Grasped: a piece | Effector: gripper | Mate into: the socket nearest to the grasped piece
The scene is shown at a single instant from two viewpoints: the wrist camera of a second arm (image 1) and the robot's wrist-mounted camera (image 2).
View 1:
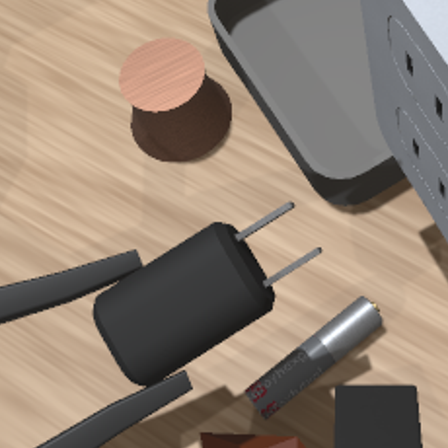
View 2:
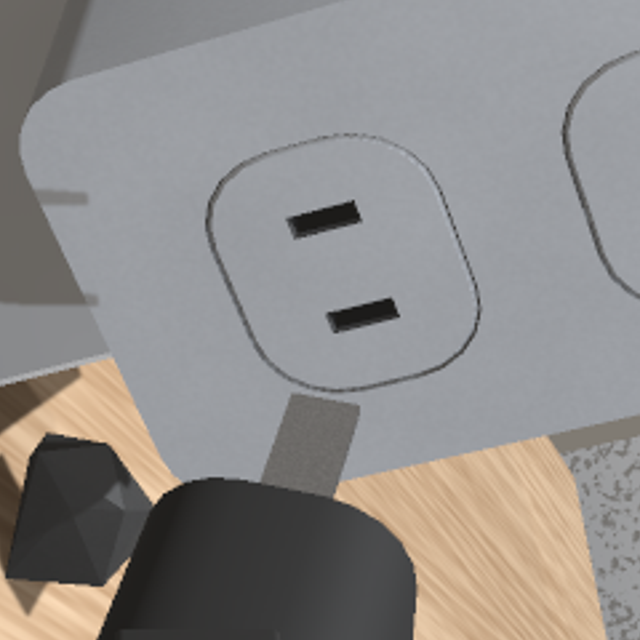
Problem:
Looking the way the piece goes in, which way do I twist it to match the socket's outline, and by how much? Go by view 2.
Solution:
Counterclockwise, 22°
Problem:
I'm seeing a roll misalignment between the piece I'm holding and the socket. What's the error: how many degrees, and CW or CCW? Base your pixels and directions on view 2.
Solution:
22° CW
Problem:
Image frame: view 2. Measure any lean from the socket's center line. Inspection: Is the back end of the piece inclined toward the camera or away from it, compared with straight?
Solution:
The back end is inclined 5° away from the camera.
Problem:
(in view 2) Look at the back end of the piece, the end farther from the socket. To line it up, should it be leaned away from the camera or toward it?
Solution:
Toward it
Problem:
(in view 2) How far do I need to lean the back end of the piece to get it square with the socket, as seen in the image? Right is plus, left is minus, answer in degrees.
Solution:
9°
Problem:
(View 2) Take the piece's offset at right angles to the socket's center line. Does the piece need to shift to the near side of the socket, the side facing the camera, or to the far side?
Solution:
far
